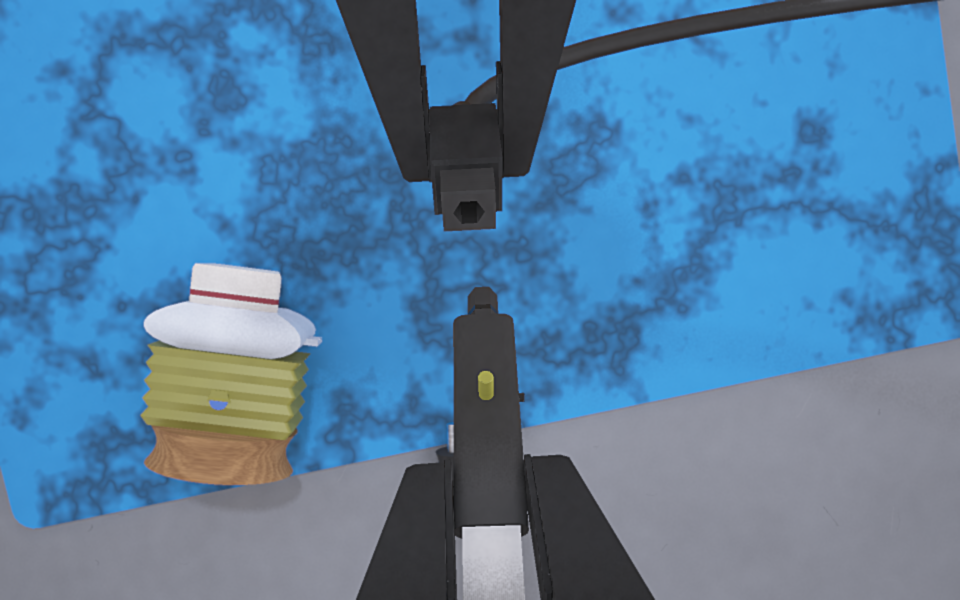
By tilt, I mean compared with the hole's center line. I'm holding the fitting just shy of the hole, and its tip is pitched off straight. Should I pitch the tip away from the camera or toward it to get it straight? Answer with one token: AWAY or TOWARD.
AWAY
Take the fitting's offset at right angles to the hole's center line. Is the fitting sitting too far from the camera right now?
Yes
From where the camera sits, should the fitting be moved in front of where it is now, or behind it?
in front
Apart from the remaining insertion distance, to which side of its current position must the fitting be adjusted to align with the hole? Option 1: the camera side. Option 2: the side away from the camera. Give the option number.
1
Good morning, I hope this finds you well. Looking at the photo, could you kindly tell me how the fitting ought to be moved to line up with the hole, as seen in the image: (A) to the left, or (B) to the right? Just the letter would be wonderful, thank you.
A
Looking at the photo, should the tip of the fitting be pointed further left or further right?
It should be pointed further left.
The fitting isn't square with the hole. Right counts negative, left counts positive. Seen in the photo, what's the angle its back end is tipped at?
2°
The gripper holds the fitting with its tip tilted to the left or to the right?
The tip is tilted to the right.
